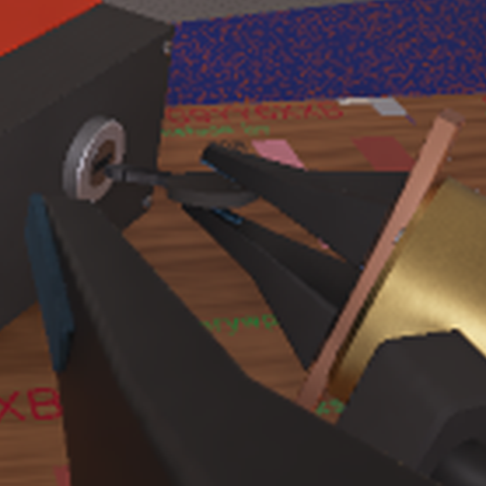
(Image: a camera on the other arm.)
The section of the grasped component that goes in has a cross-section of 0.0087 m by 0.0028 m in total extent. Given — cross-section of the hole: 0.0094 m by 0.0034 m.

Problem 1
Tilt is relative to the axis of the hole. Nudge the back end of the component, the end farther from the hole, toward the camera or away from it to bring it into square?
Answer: Away from it
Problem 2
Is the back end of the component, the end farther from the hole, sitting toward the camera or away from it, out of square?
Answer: Toward the camera
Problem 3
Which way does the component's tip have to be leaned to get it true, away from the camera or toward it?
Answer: Toward
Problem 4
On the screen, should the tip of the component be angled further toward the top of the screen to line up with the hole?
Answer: Yes
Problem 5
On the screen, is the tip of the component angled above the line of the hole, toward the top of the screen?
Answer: No
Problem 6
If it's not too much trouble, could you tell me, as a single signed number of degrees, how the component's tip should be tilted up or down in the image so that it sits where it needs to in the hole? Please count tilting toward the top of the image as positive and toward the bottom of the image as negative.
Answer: +10°
